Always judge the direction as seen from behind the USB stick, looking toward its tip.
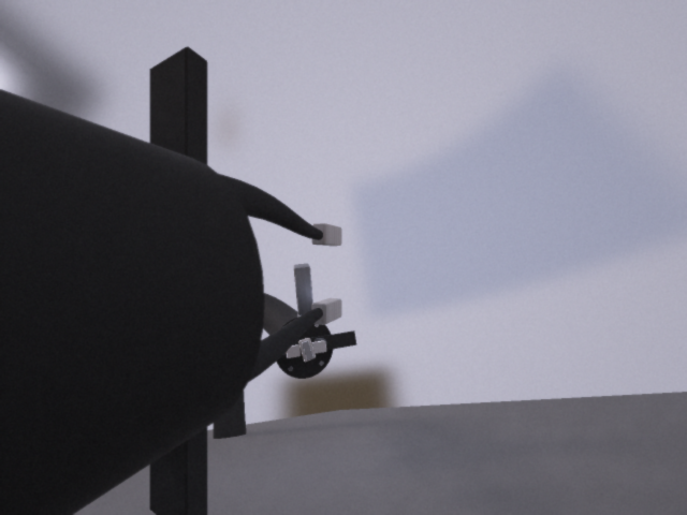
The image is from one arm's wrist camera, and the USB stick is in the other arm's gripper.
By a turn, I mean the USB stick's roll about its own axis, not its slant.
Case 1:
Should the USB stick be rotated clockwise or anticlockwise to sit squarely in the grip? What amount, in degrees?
Anticlockwise, 11°
